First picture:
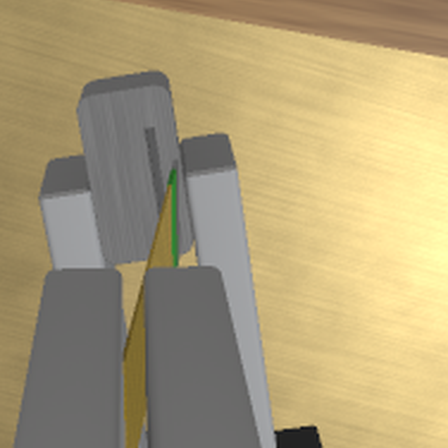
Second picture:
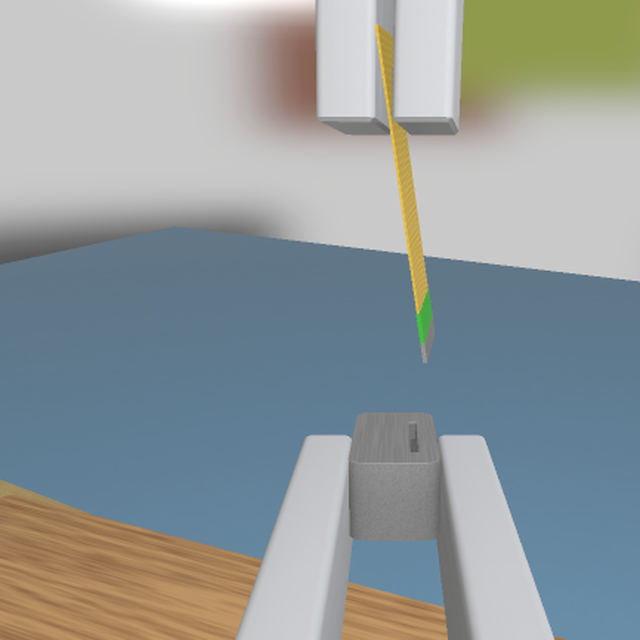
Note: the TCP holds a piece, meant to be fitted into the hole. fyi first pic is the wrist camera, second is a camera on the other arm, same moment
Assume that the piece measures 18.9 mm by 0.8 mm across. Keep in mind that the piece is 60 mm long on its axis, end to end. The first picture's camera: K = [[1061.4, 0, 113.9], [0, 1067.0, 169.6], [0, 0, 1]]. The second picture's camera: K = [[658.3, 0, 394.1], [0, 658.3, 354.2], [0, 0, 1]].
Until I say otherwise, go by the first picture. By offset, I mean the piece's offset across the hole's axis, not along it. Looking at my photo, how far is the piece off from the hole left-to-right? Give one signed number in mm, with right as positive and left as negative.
+3 mm
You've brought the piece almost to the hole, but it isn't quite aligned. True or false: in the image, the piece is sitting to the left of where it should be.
False
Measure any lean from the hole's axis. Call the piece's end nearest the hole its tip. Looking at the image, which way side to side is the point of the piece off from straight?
Right
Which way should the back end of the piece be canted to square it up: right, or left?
It should be canted right.
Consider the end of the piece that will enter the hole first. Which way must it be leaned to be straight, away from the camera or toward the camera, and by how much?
Away from the camera, 8.5°
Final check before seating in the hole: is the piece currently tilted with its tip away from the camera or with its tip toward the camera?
It is tilted with its tip 8.5° toward the camera.
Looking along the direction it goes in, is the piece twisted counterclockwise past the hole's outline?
No.
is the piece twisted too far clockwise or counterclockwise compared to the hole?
clockwise
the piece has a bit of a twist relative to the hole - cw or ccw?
cw
